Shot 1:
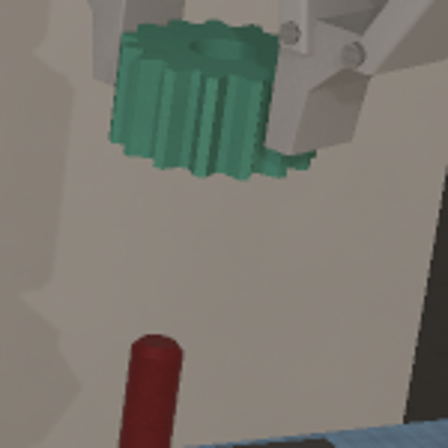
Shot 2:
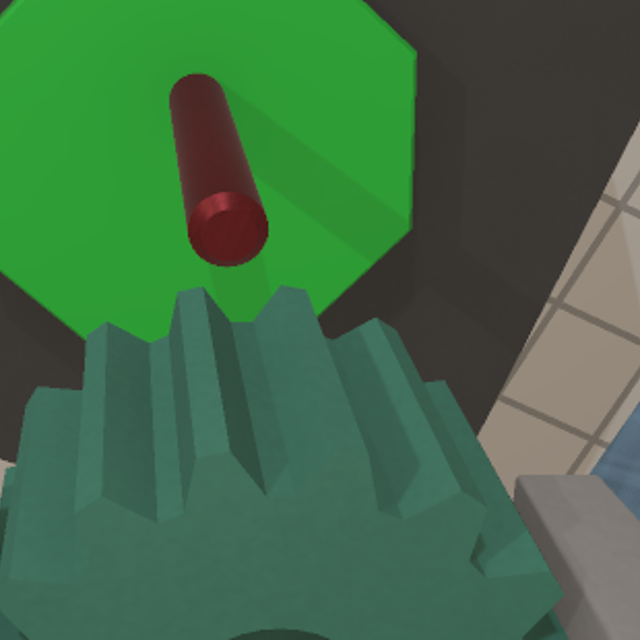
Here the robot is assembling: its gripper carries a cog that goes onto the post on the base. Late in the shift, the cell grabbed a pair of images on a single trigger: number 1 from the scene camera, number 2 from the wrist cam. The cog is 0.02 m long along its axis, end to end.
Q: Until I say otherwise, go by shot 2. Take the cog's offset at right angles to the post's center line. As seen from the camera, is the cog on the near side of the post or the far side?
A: far
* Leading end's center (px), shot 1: [211, 145]
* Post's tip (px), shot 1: [158, 341]
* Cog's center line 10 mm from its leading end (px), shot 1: [217, 97]
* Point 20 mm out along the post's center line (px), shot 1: [170, 251]
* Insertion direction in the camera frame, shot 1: [-0.05, 0.92, 0.39]
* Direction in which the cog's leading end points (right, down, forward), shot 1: [-0.05, 0.92, 0.39]
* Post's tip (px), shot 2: [229, 235]
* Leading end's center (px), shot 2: [239, 496]
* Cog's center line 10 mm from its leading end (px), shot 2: [255, 591]
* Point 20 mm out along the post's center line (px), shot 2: [249, 316]
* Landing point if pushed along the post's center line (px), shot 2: [200, 260]
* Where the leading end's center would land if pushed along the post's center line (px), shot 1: [183, 344]
